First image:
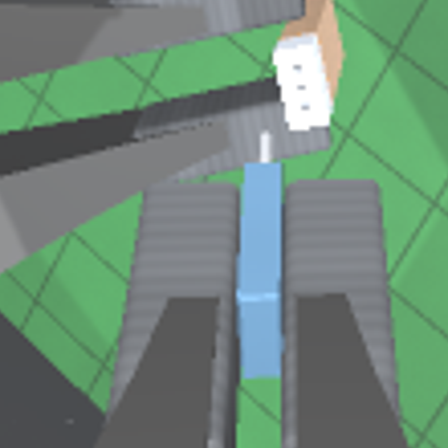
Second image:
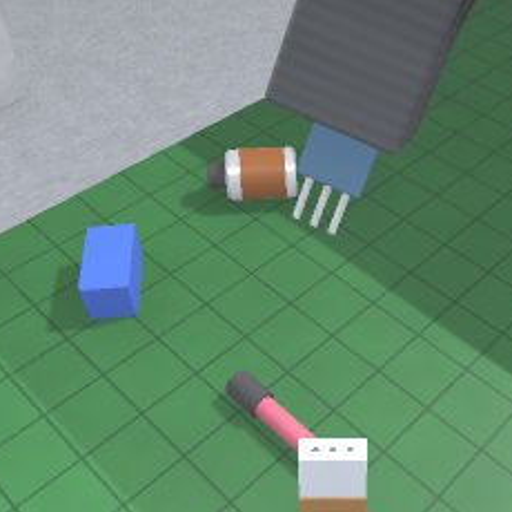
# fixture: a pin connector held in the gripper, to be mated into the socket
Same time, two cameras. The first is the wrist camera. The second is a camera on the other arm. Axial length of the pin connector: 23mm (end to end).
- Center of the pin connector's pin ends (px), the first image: [266, 157]
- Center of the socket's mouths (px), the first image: [301, 87]
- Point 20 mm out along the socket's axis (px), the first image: [285, 135]
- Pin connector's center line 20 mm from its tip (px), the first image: [261, 310]
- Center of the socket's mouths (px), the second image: [332, 448]
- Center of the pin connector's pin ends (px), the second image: [313, 224]
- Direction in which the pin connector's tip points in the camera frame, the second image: [-0.37, 0.87, 0.34]
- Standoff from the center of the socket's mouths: 35.3 mm
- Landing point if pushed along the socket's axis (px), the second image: [317, 448]
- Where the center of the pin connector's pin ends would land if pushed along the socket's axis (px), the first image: [298, 69]
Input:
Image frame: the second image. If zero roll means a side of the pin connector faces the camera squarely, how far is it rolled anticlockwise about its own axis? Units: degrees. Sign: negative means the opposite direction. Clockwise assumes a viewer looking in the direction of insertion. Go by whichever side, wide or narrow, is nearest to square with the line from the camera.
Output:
-7
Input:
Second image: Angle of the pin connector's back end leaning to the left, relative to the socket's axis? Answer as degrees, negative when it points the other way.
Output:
-21
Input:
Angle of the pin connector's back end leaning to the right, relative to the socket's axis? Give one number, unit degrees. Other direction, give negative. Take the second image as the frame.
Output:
21
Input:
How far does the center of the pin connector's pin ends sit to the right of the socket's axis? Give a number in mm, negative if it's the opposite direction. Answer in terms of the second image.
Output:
-2.3
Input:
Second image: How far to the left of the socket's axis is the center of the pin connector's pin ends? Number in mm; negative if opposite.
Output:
2.3
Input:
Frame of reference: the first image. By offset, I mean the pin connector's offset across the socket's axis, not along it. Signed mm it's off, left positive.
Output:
1.1 mm
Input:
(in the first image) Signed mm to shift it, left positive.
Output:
-1.1 mm
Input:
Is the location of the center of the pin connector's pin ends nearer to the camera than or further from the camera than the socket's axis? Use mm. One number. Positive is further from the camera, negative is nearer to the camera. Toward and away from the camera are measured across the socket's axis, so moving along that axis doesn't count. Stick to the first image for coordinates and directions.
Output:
-2.0
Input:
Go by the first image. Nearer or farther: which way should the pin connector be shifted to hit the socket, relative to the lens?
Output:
Farther
